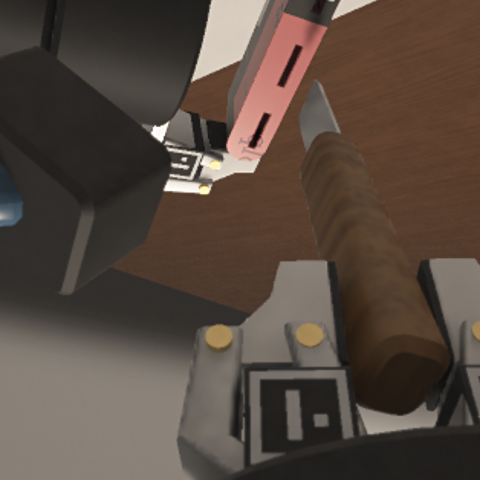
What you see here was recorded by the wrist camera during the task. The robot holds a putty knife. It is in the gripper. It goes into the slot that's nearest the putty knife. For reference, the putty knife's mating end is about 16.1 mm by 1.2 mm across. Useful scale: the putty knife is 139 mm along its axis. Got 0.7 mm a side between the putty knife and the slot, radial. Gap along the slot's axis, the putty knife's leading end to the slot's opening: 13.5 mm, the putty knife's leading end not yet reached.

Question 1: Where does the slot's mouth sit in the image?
[289, 66]
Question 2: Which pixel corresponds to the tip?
[307, 97]
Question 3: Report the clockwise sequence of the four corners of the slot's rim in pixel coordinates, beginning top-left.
[296, 44], [303, 47], [284, 87], [277, 84]
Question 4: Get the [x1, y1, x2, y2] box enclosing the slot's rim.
[277, 44, 303, 87]
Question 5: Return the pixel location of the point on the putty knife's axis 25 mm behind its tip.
[316, 124]
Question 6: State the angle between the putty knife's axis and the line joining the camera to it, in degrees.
21
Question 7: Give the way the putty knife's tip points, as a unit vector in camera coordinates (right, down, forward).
[-0.03, -0.51, 0.86]
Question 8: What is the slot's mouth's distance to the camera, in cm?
24.0 cm
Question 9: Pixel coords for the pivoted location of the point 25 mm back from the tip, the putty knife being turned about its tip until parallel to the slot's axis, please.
[313, 142]
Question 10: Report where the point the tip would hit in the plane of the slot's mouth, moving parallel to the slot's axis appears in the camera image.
[304, 76]
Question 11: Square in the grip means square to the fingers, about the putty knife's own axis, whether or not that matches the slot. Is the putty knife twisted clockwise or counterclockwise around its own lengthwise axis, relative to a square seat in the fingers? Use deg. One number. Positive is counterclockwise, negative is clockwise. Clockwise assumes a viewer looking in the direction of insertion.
-21
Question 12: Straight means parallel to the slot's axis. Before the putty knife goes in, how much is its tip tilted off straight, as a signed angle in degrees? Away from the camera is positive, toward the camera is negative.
+15°
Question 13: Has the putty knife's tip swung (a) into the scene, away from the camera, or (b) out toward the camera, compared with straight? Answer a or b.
a
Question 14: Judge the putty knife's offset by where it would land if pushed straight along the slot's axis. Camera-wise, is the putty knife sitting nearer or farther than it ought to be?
farther
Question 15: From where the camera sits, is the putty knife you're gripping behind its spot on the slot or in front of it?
Behind
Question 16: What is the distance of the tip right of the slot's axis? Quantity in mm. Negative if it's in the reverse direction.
5
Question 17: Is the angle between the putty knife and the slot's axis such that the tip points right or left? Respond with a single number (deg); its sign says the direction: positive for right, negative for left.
-4
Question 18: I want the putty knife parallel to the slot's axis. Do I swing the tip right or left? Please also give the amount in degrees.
4° right
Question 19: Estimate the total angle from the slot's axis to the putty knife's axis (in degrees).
15
